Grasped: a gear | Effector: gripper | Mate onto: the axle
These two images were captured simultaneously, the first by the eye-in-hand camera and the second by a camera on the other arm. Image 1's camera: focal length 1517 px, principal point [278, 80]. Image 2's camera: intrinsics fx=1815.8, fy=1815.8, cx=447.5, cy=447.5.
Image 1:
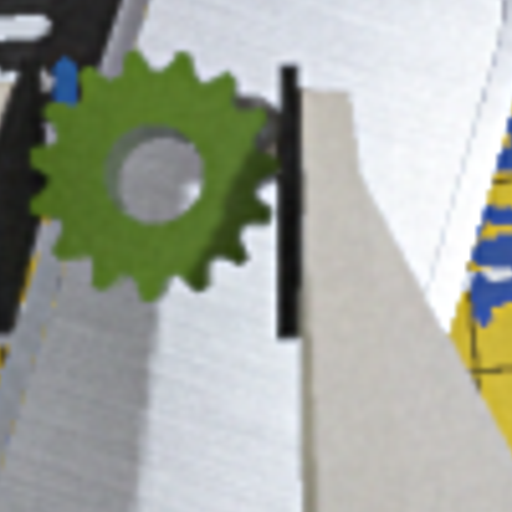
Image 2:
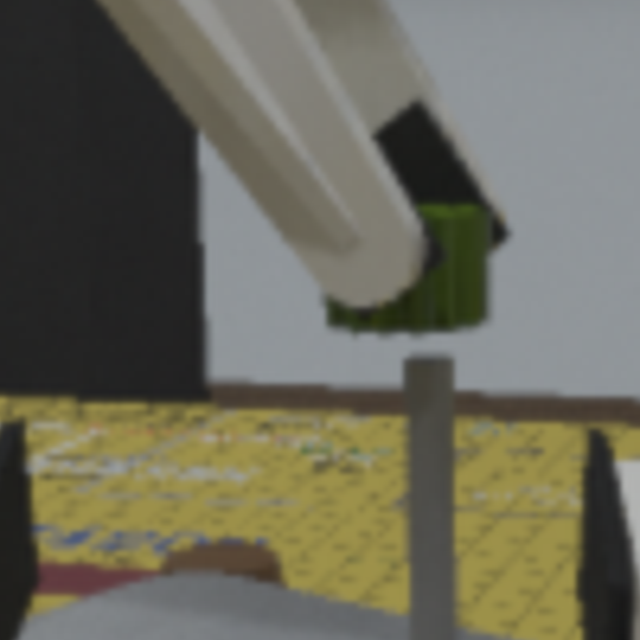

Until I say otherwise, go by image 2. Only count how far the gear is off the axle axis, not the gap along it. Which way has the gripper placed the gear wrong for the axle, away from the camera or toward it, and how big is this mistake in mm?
Away from the camera, 9 mm.
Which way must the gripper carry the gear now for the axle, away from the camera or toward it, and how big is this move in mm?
Toward the camera, 9 mm.
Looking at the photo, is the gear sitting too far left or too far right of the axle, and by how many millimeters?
Too far left, 2 mm
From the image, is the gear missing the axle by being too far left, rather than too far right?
Yes
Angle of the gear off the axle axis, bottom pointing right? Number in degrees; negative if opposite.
1
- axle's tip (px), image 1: [249, 125]
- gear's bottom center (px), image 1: [163, 182]
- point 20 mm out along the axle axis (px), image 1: [246, 98]
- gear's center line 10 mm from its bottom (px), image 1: [156, 176]
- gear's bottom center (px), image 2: [408, 322]
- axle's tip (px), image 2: [428, 359]
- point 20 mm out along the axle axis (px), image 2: [426, 196]
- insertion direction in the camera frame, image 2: [0.01, 0.97, 0.22]
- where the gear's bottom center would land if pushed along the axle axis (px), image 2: [409, 346]
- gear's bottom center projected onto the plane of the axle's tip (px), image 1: [166, 185]
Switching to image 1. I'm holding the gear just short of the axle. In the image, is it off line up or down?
down
